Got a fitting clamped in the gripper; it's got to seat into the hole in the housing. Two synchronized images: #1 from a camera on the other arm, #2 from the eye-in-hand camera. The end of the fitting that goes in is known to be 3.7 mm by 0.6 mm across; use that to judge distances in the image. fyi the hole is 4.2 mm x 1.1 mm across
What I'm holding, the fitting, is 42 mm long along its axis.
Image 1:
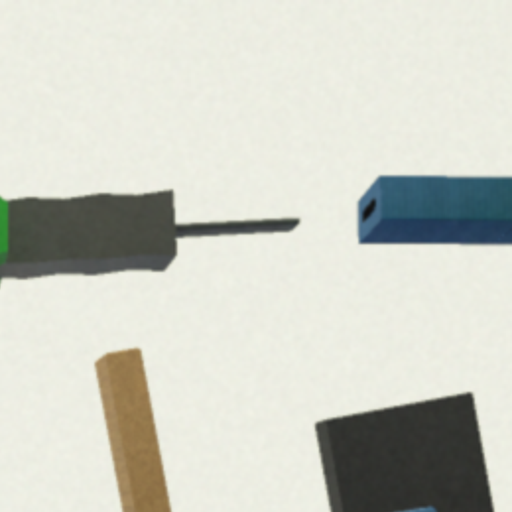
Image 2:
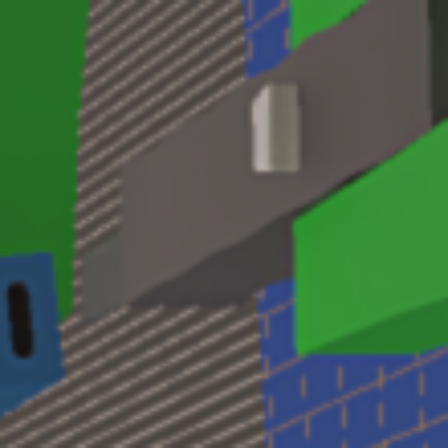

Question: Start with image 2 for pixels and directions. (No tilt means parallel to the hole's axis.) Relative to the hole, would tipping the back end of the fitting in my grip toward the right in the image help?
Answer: No
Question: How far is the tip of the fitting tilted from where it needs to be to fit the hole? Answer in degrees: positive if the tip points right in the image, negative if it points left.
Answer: -4°
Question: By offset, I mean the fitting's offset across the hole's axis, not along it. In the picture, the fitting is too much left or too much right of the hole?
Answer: Too much right
